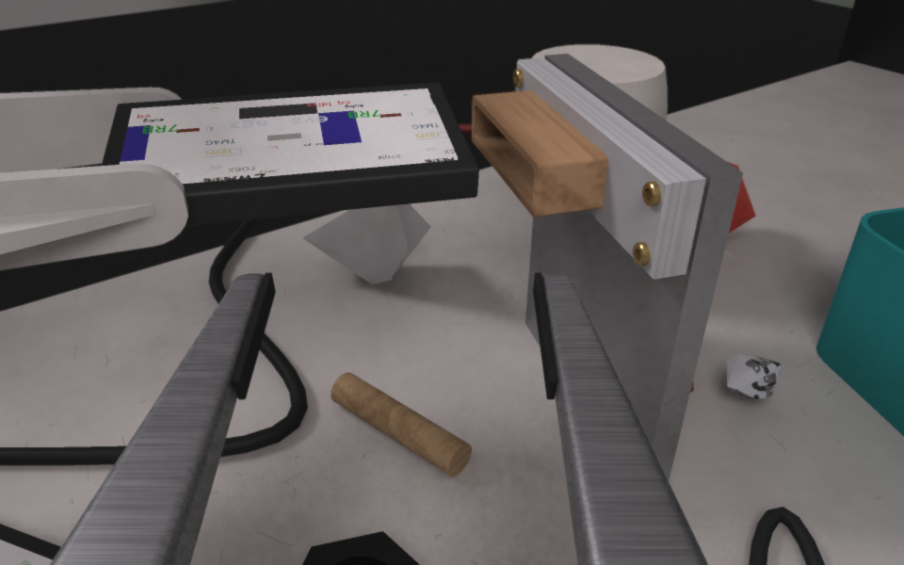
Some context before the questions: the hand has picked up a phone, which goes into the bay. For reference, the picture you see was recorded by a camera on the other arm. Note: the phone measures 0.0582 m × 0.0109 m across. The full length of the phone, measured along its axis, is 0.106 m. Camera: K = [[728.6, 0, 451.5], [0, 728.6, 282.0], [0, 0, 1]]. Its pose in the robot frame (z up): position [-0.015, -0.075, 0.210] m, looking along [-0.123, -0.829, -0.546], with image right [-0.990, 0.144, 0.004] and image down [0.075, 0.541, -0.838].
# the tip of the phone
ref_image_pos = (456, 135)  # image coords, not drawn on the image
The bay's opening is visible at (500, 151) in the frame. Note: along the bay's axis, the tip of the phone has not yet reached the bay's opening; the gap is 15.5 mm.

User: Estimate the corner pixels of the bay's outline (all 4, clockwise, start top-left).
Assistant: (474, 103), (534, 169), (532, 208), (473, 136)
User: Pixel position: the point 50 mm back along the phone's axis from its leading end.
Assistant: (300, 148)
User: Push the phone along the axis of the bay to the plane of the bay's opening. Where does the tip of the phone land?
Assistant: (501, 130)
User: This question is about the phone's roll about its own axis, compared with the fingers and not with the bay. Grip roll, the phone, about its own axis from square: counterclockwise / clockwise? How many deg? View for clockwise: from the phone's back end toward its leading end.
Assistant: Clockwise, 8 degrees
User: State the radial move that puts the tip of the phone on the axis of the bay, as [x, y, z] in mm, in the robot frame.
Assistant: [0.0, -0.3, -7.3]
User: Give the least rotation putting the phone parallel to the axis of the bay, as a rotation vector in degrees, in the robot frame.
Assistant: [0, 0, 3]
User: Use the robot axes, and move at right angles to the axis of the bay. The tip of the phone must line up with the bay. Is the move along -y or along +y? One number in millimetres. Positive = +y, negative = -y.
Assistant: -0.3
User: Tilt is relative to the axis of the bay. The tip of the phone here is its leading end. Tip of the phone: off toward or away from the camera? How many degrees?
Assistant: Toward, 3°
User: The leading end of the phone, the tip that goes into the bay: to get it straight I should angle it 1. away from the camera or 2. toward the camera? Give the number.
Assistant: 1
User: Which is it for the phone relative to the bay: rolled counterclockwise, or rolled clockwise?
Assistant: Clockwise
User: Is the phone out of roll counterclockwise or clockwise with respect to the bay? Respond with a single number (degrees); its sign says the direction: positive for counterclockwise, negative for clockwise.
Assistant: -8
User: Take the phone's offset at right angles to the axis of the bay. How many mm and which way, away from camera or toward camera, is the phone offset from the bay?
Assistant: 3.2 mm toward the camera.
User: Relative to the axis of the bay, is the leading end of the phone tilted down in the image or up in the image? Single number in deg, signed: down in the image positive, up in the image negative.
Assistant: 1
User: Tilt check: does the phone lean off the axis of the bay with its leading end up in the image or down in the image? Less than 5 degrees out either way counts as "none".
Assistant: none
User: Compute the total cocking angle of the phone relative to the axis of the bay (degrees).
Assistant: 3 degrees
